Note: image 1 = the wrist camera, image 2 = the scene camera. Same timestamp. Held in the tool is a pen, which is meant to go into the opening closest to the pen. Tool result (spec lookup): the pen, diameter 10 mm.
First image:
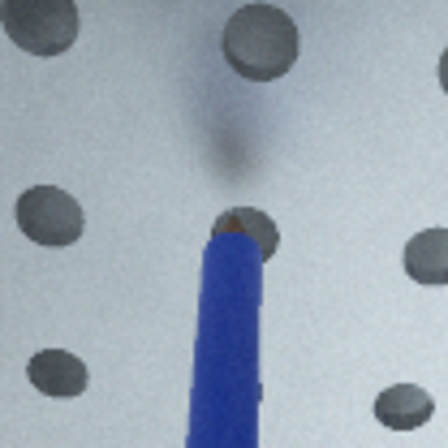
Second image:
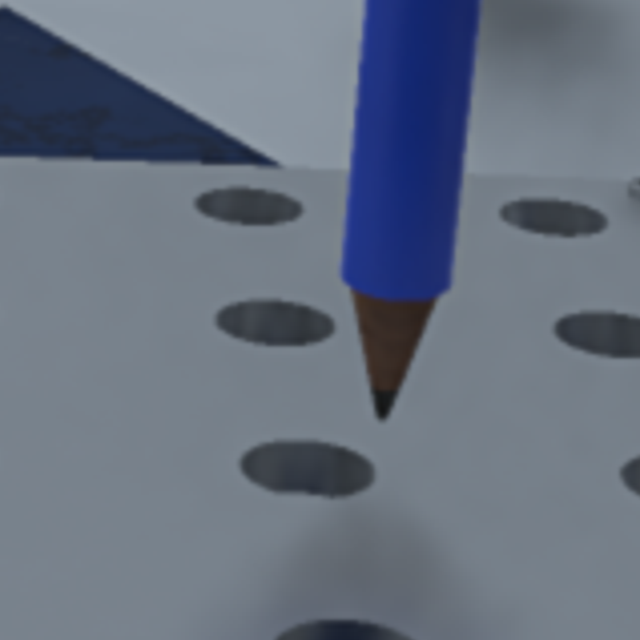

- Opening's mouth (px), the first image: (245, 237)
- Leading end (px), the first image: (235, 215)
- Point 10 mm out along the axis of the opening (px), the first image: (242, 267)
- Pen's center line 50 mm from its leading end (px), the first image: (225, 392)
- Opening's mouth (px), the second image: (308, 468)
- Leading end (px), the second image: (381, 418)
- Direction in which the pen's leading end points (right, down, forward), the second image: [-0.05, 0.93, 0.36]
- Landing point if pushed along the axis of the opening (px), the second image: (378, 461)
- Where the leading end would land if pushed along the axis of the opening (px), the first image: (236, 203)

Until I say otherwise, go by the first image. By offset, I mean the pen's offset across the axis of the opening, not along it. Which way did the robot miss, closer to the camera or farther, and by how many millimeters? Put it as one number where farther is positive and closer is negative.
-6.6 mm

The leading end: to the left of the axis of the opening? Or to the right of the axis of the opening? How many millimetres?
Left, 2.2 mm

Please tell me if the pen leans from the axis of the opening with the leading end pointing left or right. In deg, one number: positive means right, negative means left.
-2

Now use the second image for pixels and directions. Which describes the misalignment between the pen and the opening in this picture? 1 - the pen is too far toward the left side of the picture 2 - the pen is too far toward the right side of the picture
2
